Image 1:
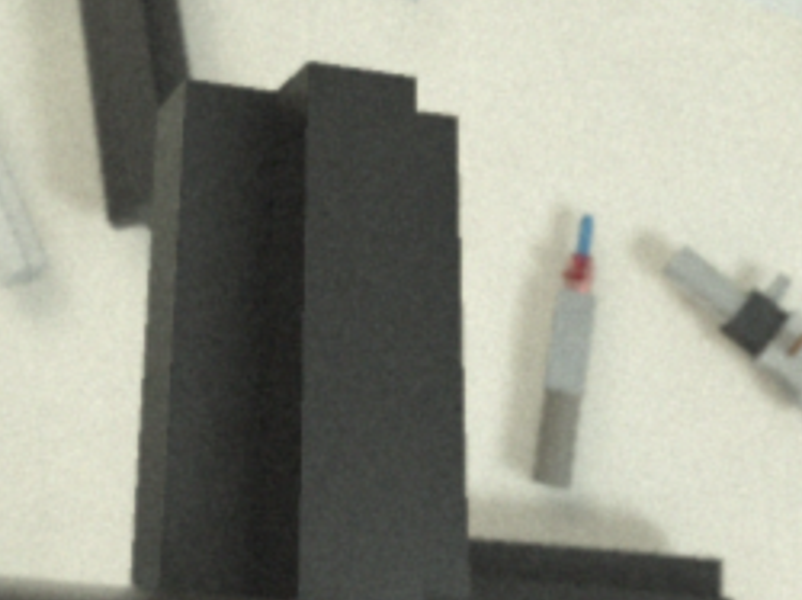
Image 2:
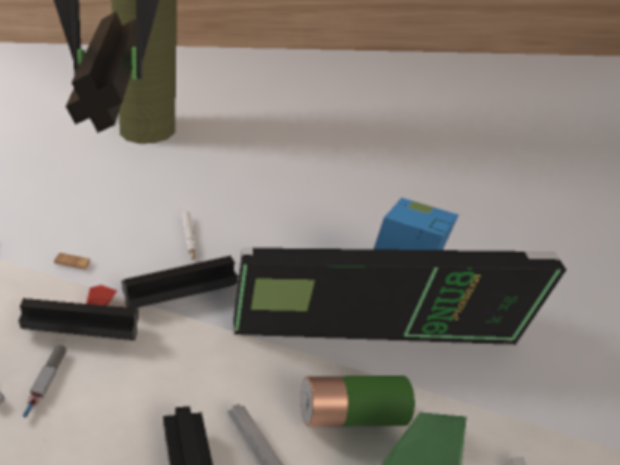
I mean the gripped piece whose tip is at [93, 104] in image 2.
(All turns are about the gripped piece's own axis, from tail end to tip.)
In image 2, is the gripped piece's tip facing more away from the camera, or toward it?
toward
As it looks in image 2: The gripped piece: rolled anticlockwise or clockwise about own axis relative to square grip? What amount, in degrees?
anticlockwise, 23.4°
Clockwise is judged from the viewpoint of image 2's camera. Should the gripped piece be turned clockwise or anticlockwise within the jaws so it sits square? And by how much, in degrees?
clockwise, 23.4°
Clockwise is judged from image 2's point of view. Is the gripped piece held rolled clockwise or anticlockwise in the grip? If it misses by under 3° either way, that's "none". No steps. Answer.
anticlockwise
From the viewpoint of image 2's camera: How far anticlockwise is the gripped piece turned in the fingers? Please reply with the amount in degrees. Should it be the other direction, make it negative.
+23.4
